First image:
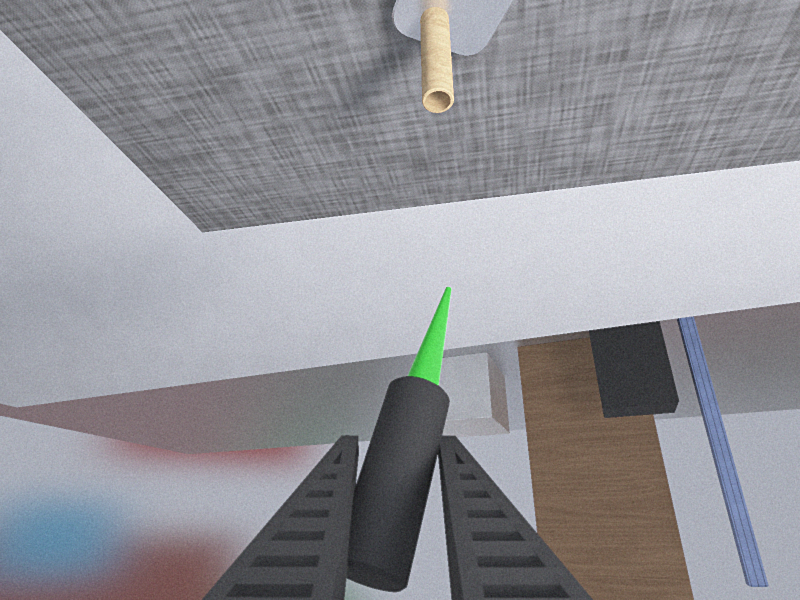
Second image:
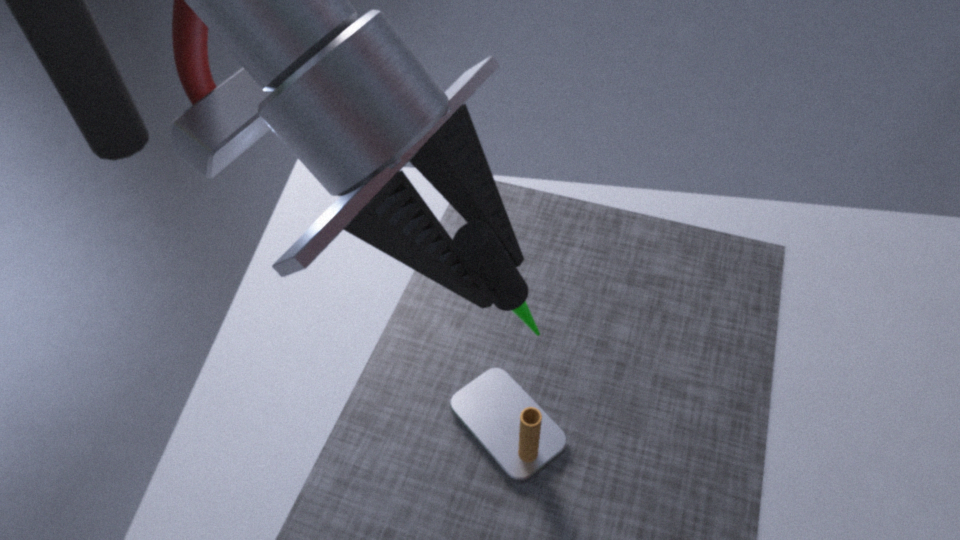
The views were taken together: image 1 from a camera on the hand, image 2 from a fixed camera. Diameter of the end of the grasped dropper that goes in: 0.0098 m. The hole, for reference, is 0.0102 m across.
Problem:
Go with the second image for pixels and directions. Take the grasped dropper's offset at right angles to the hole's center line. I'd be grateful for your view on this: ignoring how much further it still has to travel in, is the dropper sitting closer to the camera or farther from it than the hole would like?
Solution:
farther
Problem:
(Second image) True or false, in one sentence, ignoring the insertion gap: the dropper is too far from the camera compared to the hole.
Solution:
True, it is too far from the camera.
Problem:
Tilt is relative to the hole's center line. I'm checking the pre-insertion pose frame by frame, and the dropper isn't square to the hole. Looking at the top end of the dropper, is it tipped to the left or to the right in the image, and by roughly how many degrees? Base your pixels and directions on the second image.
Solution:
To the left, about 20°
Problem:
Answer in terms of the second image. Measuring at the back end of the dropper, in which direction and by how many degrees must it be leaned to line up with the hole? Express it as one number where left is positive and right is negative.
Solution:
-20°
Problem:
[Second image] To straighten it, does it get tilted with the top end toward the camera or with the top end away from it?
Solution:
Top away
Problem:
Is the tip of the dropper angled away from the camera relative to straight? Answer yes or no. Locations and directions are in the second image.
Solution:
yes
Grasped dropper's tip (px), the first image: (448, 288)
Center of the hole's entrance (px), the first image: (437, 101)
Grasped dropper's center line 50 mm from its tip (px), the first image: (410, 424)
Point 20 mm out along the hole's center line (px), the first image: (439, 139)
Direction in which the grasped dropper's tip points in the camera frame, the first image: [0.26, -0.73, 0.64]
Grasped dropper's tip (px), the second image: (538, 334)
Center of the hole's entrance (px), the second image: (531, 416)
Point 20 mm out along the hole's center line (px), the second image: (532, 399)
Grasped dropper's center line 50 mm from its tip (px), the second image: (503, 283)
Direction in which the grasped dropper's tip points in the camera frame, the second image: [0.37, 0.52, 0.77]
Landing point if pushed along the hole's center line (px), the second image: (531, 415)
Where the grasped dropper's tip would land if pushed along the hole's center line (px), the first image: (440, 100)
